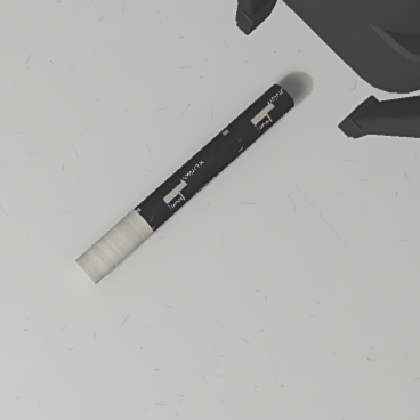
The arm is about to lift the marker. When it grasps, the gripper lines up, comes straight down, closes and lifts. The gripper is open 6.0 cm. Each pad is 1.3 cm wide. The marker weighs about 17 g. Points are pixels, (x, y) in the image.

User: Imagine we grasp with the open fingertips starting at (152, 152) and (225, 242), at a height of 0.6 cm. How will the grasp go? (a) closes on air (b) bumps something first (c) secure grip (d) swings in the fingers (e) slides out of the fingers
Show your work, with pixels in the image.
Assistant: Way in: clear.
The fingers overlap it by 1.0 cm from their tips.
Width at the pads: 1.6 cm
Once gripped, the pads press on it head-on.
Weight: about 17 g
Center of mass: (185, 182), 0.3 cm horizontally from the middle of where it's gripped
The pads can hold that.
Answer: c
